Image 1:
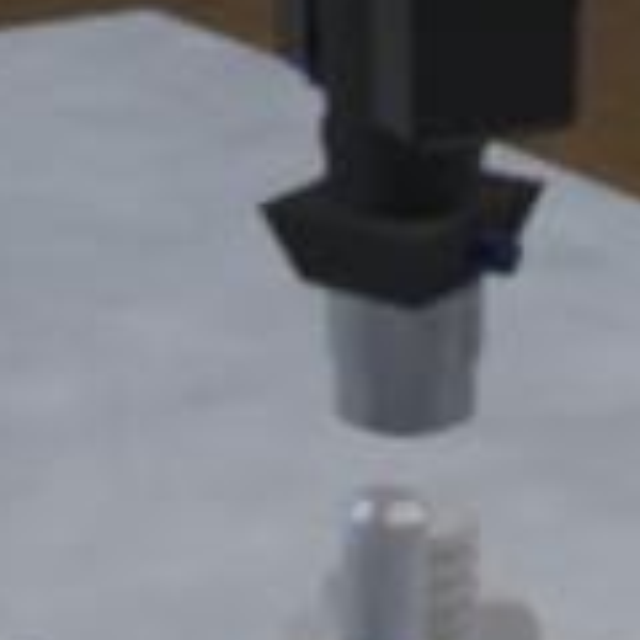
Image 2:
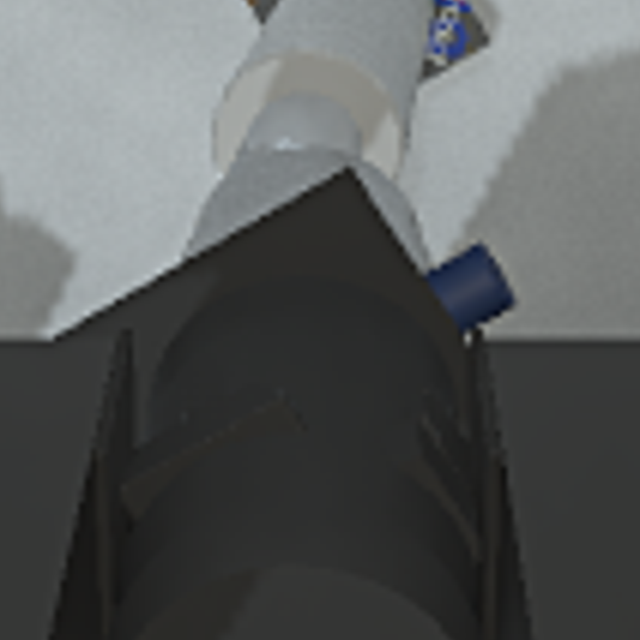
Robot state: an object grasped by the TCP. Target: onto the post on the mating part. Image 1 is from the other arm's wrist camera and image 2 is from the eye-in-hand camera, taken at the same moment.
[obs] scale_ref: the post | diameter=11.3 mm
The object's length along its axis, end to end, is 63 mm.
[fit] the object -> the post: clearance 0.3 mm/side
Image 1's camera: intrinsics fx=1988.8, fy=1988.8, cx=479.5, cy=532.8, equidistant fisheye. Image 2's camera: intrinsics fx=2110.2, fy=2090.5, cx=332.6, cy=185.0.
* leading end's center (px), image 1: [405, 407]
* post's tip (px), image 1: [387, 495]
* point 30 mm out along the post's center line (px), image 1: [399, 271]
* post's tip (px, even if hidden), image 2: [281, 210]
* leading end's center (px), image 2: [307, 252]
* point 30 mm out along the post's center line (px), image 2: [237, 323]
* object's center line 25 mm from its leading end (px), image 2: [303, 392]
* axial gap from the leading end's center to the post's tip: 0.0132 m
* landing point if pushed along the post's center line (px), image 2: [322, 207]
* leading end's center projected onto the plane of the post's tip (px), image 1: [400, 504]
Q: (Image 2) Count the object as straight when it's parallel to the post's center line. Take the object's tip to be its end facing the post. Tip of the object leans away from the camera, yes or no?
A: No
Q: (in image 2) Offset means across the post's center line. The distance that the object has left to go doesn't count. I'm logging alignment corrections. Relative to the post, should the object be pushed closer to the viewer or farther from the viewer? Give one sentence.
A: It should be pushed farther from the viewer.
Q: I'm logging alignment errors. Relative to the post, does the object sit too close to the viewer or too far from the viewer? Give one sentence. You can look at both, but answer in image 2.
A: It sits too close to the viewer.
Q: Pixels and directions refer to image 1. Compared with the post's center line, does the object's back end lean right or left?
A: left
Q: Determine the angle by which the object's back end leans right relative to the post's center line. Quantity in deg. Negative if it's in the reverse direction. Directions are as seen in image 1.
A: -3
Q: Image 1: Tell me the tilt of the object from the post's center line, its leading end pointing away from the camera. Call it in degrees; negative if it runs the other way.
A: 7
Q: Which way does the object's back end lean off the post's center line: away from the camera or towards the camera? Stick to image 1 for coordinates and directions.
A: towards
